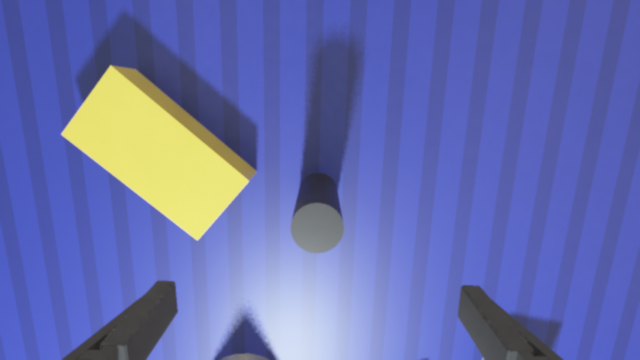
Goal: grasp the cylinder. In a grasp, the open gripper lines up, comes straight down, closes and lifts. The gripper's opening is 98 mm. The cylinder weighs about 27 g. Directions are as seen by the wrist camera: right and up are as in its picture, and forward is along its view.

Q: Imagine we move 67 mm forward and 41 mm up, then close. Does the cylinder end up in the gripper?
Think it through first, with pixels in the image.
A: Open fingertips: (227, 179) and (409, 182)
Their height above the table: 32 mm
Way in: clear.
The fingers overlap it by 33 mm from their tips.
They meet a corner or a slope.
That's too steep for friction to hold.
Answer: No.

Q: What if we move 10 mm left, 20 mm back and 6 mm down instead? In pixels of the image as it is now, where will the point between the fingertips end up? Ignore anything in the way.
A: (284, 344)

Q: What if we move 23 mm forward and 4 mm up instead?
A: (318, 270)
